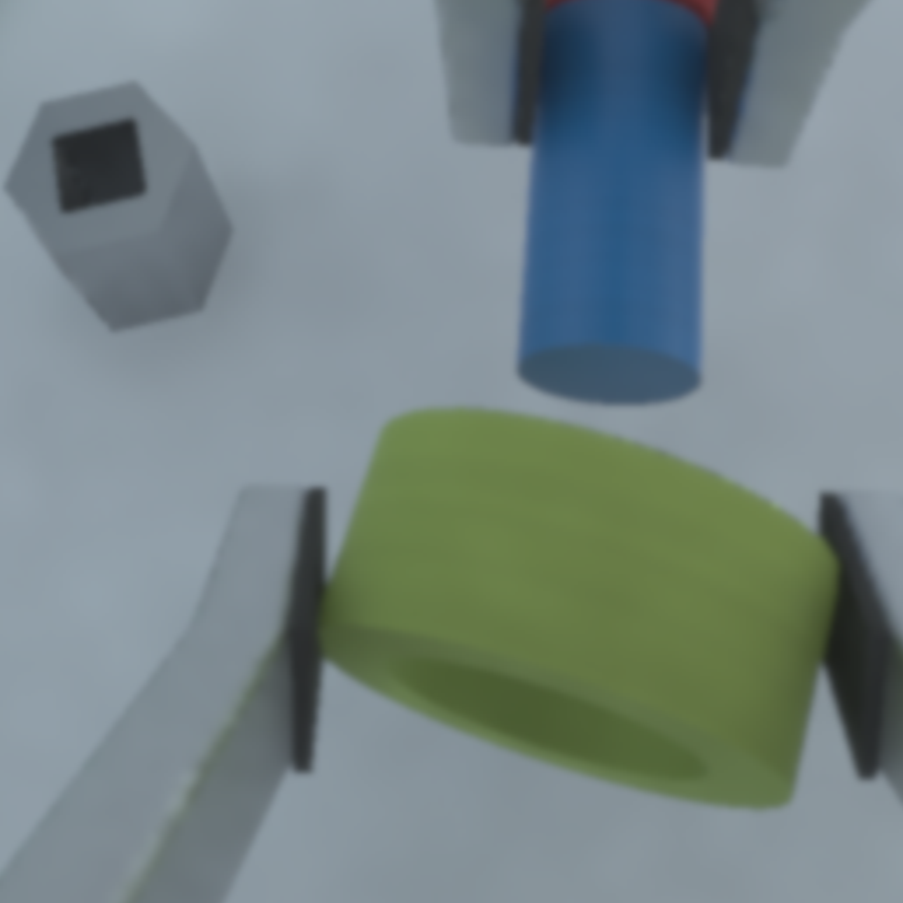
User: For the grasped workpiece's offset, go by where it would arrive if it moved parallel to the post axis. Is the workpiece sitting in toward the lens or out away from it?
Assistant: out
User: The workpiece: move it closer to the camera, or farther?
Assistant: Closer
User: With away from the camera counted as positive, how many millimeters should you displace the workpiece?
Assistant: -2.0 mm
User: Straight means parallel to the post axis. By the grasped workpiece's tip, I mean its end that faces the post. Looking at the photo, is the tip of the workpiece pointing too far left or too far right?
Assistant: It's pointing too far right.
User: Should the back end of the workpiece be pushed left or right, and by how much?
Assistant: Right, 13°
